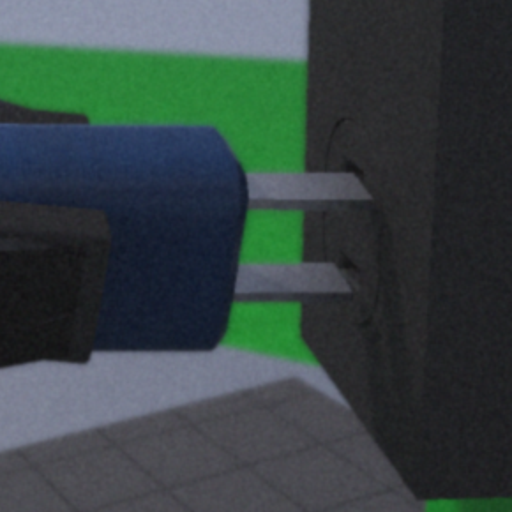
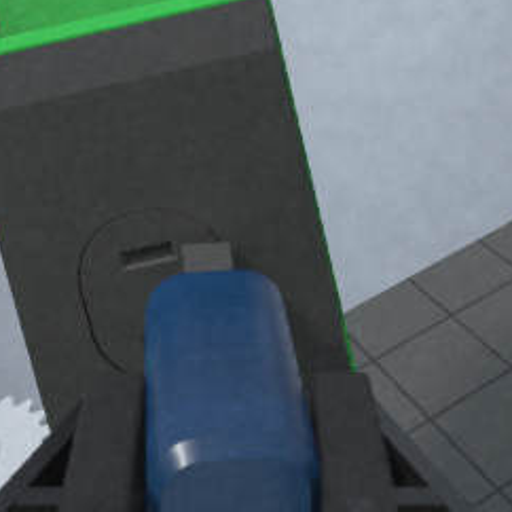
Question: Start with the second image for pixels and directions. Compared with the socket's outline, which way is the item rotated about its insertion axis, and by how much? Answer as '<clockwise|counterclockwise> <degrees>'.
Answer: clockwise 13
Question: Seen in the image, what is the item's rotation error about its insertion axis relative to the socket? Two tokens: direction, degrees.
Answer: clockwise 13
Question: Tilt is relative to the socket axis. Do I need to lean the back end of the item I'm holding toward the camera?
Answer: No.
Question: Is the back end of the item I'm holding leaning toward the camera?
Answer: Yes.
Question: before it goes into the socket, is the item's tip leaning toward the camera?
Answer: no
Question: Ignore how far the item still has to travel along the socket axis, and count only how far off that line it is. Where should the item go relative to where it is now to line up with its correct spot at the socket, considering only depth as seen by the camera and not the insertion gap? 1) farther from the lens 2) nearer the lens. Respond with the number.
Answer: 1
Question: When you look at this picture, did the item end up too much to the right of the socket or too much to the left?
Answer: right
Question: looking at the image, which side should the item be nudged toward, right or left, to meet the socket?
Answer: left
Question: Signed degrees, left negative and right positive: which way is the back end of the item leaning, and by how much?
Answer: +3°
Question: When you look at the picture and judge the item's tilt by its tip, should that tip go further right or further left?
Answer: The tip should go further right.
